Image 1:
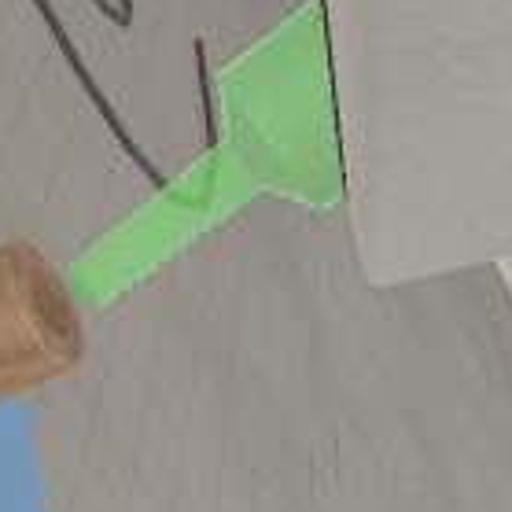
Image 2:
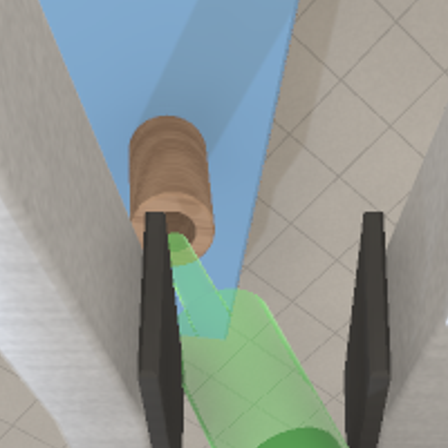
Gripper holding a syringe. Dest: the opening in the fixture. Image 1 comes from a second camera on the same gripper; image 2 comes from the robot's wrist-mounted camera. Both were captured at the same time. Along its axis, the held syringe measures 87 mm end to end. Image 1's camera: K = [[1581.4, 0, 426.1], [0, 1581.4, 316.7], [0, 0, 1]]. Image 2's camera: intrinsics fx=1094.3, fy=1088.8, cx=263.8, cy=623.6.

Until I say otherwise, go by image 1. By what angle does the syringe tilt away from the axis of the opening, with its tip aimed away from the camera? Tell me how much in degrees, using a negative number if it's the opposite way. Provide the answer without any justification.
-8

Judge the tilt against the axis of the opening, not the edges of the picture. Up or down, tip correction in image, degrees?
Up 13°

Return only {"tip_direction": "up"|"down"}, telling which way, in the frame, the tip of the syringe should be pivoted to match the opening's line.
{"tip_direction": "up"}
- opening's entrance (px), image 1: [48, 302]
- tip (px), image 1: [84, 288]
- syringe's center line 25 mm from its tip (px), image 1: [306, 115]
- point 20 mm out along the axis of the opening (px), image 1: [247, 210]
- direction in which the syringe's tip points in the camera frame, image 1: [-0.79, 0.61, 0.03]
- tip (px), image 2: [173, 246]
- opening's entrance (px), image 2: [173, 232]
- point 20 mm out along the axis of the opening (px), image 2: [178, 317]
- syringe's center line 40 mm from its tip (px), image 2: [268, 428]
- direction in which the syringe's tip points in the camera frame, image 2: [-0.35, -0.77, 0.54]
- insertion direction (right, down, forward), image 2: [-0.09, -0.80, 0.59]
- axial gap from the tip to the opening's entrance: 3.6 mm
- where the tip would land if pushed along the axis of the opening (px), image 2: [172, 232]
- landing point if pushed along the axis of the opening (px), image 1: [48, 304]
